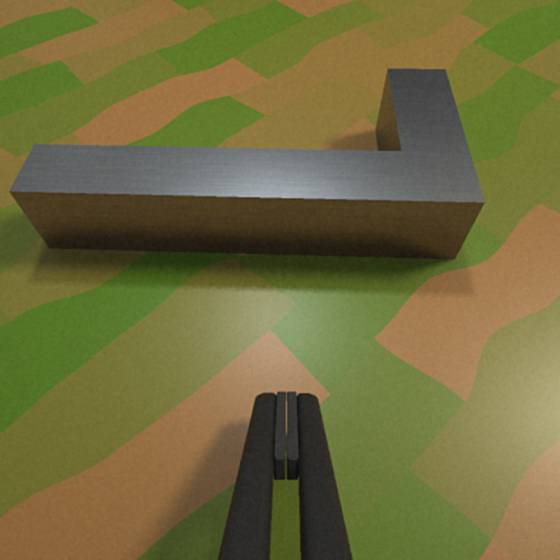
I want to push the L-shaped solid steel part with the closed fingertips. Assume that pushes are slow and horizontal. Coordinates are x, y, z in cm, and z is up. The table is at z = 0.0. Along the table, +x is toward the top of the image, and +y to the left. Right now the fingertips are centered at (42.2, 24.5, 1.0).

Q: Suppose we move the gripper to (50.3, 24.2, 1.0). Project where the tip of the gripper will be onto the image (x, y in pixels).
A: (293, 179)

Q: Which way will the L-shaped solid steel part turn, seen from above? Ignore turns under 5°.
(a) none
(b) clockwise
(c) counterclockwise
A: a
